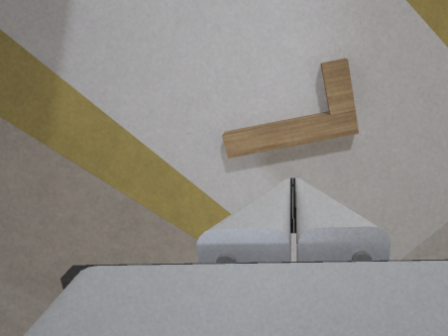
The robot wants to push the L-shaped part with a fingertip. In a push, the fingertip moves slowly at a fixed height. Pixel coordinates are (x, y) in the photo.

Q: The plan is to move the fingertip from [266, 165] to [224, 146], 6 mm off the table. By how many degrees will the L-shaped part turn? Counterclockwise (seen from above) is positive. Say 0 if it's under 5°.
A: -9
